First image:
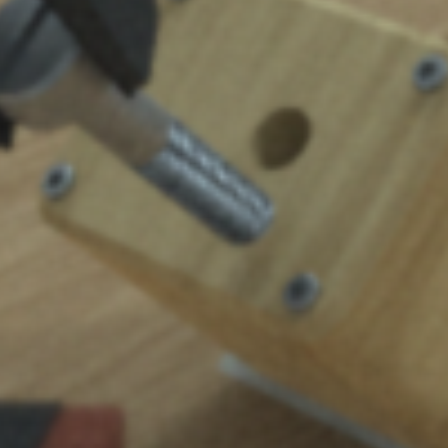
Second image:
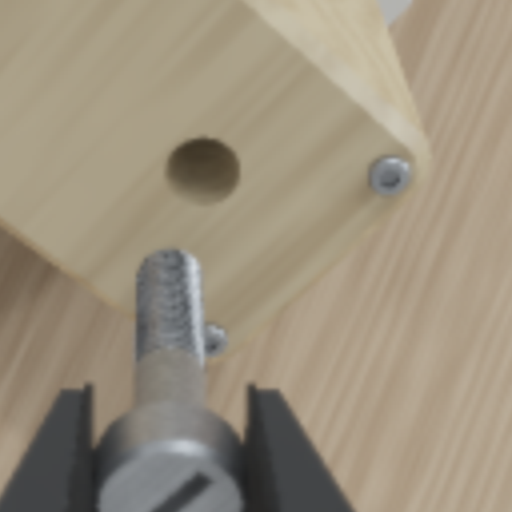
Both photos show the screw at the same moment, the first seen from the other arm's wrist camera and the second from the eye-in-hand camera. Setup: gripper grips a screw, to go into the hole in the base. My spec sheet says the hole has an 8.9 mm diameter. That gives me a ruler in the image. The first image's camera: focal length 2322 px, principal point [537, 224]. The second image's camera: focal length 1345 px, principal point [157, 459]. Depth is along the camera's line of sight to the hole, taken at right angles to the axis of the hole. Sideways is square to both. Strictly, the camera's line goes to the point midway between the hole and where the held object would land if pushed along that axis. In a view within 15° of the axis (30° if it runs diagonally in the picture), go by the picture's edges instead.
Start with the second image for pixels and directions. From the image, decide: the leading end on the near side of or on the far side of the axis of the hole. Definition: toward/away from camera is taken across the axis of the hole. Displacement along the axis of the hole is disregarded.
far side

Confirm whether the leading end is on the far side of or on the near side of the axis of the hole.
far side

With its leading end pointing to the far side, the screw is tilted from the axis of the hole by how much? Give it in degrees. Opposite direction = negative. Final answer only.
+1
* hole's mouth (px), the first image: [280, 138]
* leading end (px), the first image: [248, 220]
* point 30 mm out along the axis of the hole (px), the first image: [143, 19]
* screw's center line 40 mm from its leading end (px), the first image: [47, 57]
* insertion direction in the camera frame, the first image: [0.44, 0.43, 0.79]
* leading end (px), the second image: [169, 275]
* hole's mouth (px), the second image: [202, 172]
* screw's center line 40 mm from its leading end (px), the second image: [169, 481]
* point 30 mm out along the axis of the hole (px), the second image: [210, 310]
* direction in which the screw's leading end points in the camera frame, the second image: [0.01, -0.62, 0.79]
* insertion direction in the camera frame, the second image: [0.00, -0.63, 0.78]
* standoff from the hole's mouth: 3.1 mm
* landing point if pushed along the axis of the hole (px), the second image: [169, 262]
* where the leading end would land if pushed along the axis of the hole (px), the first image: [261, 230]

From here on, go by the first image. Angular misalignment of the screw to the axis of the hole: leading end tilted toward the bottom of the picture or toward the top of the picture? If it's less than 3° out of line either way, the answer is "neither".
neither
